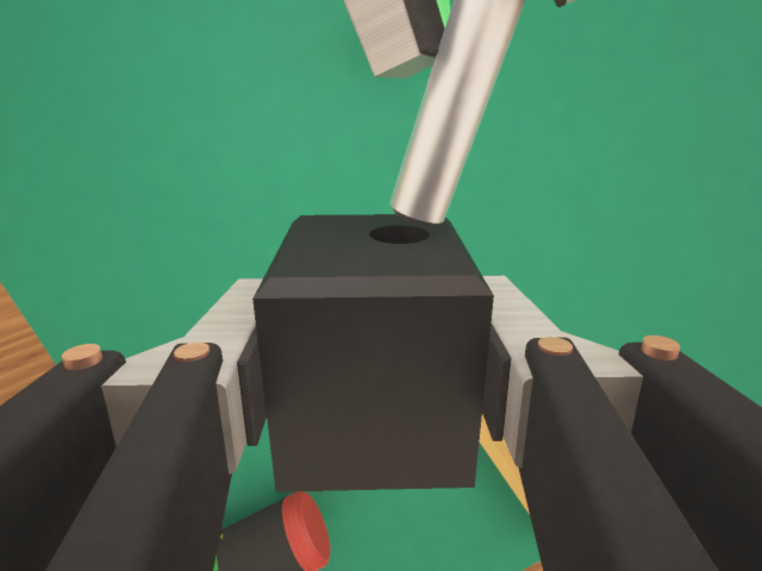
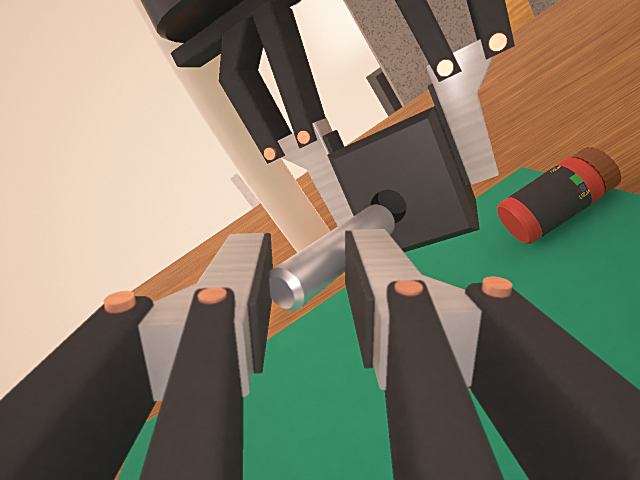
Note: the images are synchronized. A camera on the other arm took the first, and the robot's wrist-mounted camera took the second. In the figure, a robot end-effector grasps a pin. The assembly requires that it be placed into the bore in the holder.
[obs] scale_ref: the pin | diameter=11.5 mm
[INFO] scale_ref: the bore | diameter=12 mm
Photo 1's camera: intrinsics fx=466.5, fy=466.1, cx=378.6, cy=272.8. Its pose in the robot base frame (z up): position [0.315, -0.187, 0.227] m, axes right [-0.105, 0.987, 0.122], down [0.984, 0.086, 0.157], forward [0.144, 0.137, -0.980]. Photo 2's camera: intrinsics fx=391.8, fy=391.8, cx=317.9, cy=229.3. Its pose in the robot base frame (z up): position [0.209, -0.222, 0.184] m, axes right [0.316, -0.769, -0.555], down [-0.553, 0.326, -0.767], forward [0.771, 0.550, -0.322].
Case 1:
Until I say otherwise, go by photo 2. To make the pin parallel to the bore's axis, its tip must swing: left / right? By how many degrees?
left, 16°
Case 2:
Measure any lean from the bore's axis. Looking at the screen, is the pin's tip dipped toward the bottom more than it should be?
No
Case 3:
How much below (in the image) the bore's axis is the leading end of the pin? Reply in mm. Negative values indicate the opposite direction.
3.7
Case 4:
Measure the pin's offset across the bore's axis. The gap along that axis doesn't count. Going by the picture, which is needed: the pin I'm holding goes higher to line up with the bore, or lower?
higher
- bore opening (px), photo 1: (399, 234)
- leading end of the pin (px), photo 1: (414, 218)
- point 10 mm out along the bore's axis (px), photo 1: (399, 183)
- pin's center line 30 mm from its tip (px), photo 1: (468, 62)
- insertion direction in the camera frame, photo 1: [0.00, 0.92, 0.38]
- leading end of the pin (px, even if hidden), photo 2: (380, 219)
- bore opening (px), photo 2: (388, 207)
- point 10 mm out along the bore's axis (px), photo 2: (382, 215)
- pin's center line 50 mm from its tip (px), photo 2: (283, 290)
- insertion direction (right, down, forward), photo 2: [0.33, -0.31, 0.89]
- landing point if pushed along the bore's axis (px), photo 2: (382, 217)
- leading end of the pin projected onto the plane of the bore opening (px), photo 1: (414, 230)
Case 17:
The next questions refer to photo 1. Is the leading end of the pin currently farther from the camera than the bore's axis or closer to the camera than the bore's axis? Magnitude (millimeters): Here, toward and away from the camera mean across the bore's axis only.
farther, 2.9 mm
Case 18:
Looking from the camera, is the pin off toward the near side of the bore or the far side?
Far side
